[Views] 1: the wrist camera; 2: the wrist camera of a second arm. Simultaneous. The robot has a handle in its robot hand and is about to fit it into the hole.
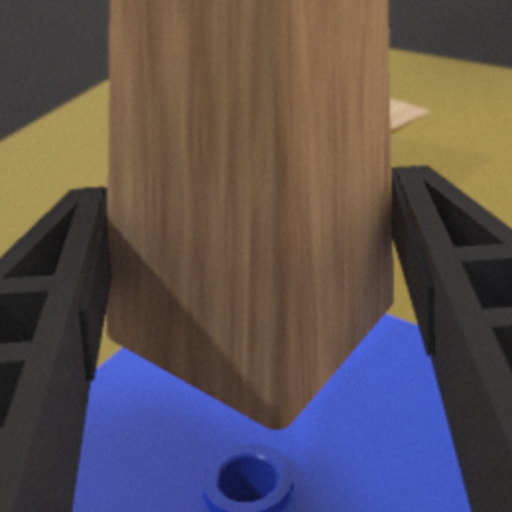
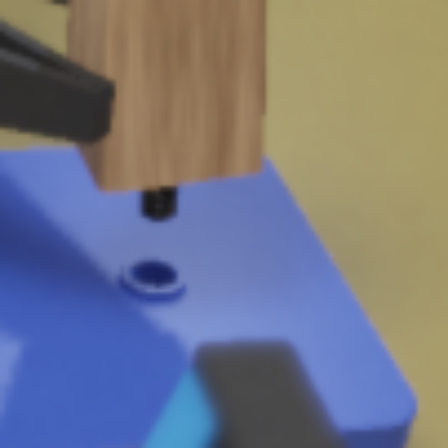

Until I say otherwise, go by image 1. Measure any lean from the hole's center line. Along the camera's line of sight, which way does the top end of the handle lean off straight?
Toward the camera

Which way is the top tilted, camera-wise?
Toward the camera.

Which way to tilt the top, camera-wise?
Away from the camera.

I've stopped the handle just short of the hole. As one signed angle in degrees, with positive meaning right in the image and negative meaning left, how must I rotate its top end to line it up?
-2°

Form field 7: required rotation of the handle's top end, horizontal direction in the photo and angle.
Left, 2°

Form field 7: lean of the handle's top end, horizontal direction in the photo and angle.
Right, 2°

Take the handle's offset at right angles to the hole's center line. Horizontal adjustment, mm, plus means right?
-1.4 mm

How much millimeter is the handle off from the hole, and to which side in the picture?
1.4 mm to the right
